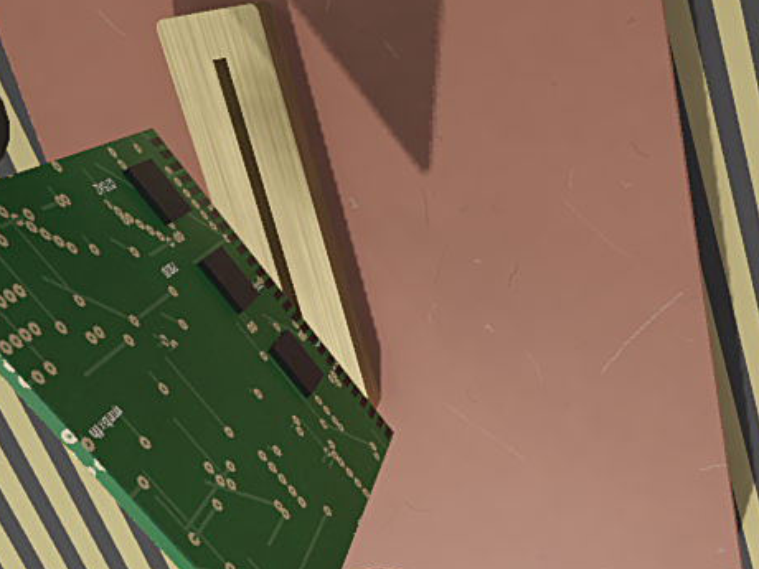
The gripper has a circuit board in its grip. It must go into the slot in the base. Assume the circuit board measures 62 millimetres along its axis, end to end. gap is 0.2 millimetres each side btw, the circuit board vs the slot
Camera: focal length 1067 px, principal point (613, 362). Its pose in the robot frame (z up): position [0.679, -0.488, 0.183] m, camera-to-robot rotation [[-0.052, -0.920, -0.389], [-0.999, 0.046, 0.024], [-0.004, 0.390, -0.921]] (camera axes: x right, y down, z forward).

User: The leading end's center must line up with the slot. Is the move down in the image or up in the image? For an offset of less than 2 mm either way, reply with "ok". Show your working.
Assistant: Leading end at (275, 290), slot at (272, 235)
Gap along the axis ≈ 17.2 mm
Pushed straight in, it lands at (307, 255)
Its miss has a component of 20.0 px down in the image
Scale that way ≈ 6.06 px/mm
Offset = 20.0 / 6.06 = 3.3 mm
So: Up
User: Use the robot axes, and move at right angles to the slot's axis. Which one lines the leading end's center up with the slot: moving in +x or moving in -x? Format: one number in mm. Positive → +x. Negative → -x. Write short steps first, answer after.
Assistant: Move right ≈ -5.2 mm, along [-0.05, -1.00, 0.00]
Move down in the image ≈ -3.3 mm, along [-1.00, 0.05, 0.00]
x: -5.2 × -0.05 + -3.3 × -1.0 = 3.6 mm
So: 3.6
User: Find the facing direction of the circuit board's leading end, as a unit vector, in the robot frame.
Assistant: [-0.06, 0.05, -1.00]
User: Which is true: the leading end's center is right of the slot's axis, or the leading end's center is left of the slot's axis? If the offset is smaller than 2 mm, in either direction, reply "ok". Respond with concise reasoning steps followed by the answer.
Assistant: Leading end at (275, 290), slot at (272, 235)
Gap along the axis ≈ 17.2 mm
Pushed straight in, it lands at (307, 255)
Its miss has a component of 32.7 px right
Scale that way ≈ 6.23 px/mm
Offset = 32.7 / 6.23 = 5.2 mm
So: Right
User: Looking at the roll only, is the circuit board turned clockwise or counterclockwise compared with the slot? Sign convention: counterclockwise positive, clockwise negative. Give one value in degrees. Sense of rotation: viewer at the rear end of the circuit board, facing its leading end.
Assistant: 24
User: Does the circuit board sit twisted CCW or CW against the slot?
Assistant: It sits twisted 24° CCW.
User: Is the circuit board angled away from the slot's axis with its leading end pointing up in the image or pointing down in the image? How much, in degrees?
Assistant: 4° down
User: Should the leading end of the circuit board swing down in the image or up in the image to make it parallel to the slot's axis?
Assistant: Up
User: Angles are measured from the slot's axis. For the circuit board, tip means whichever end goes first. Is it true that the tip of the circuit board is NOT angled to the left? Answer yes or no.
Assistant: no
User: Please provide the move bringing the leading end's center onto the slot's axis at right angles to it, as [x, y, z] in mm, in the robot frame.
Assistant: [3.6, 5.1, 0.0]
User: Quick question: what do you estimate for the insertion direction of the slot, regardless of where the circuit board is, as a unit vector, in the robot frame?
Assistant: [0.00, 0.00, -1.00]
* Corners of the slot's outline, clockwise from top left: (213, 61), (226, 59), (324, 389), (312, 391)
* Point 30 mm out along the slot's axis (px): (205, 298)
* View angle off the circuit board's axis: 21°
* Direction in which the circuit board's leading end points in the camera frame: [-0.04, -0.33, 0.94]
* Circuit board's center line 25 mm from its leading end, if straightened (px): (216, 356)
